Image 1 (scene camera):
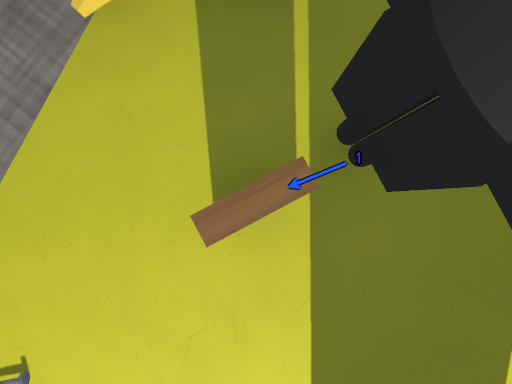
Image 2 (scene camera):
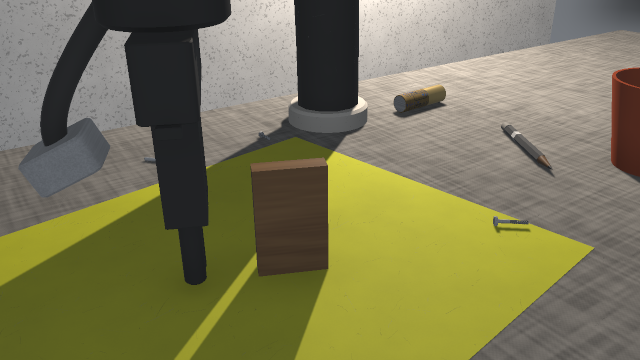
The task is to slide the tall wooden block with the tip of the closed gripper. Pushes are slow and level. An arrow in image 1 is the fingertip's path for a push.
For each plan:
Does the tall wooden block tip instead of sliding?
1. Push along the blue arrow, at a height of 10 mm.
No.
